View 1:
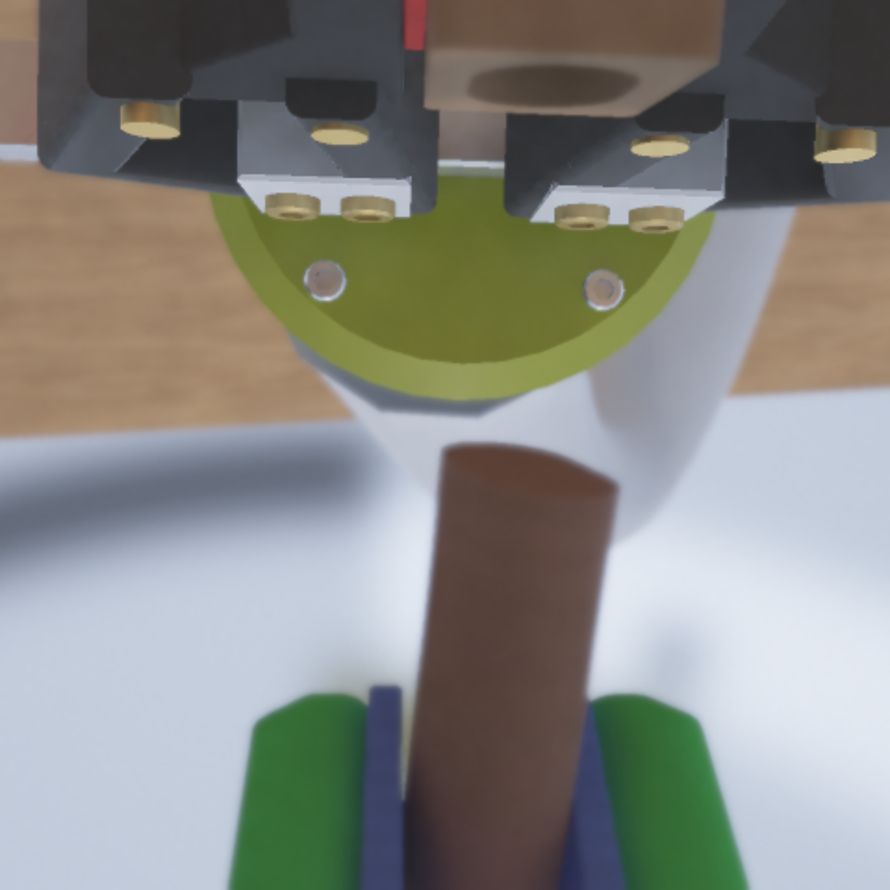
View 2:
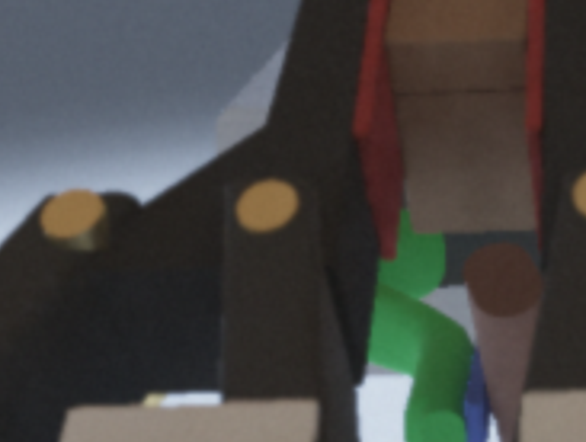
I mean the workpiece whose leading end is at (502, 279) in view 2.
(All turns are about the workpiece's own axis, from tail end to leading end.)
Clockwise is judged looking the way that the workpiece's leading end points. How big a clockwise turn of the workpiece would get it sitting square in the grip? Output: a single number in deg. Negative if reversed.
-22

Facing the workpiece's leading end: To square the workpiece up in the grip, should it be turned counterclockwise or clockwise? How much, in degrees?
22° clockwise

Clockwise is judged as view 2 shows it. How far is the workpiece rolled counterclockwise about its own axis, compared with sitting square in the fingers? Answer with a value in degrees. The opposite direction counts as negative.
22

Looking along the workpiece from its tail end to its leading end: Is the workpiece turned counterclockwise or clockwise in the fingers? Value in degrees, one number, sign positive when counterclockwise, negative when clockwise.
-22
